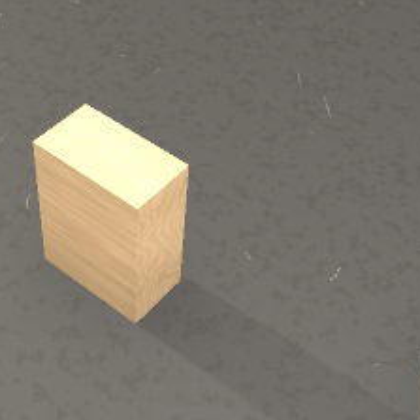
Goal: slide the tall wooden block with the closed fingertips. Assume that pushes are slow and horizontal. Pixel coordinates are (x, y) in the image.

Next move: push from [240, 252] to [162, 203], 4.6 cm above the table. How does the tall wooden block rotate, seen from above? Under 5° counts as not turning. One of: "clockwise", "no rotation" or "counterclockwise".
counterclockwise
